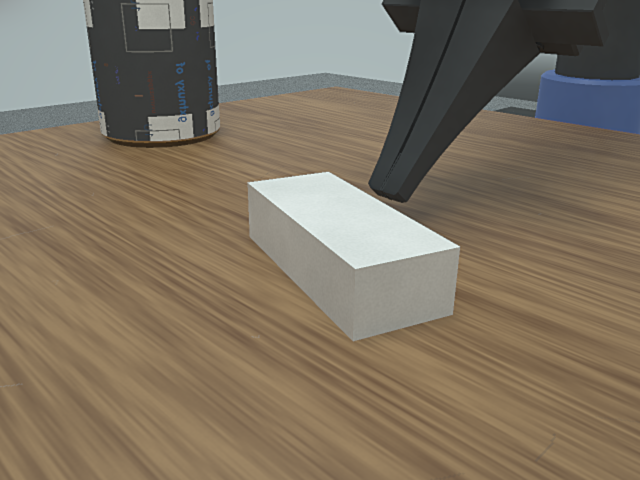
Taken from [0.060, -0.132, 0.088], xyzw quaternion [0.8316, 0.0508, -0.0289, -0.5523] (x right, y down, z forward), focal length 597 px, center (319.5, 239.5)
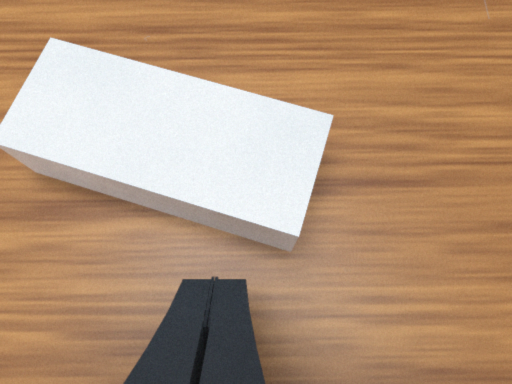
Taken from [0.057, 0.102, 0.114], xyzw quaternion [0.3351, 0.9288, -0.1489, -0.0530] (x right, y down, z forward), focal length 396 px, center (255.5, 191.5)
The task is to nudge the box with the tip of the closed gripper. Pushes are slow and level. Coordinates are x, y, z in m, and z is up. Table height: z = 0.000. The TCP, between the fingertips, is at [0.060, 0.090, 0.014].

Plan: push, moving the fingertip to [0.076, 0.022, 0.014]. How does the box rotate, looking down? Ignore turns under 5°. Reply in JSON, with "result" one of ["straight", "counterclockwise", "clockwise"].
{"result": "clockwise"}

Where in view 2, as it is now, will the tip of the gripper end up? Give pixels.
[23, 133]

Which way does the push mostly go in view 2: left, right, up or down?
left

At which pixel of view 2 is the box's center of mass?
[172, 146]

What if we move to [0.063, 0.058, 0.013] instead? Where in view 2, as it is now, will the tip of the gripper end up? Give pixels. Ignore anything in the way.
[134, 202]

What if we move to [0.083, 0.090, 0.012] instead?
[142, 352]

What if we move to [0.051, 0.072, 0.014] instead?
[203, 210]
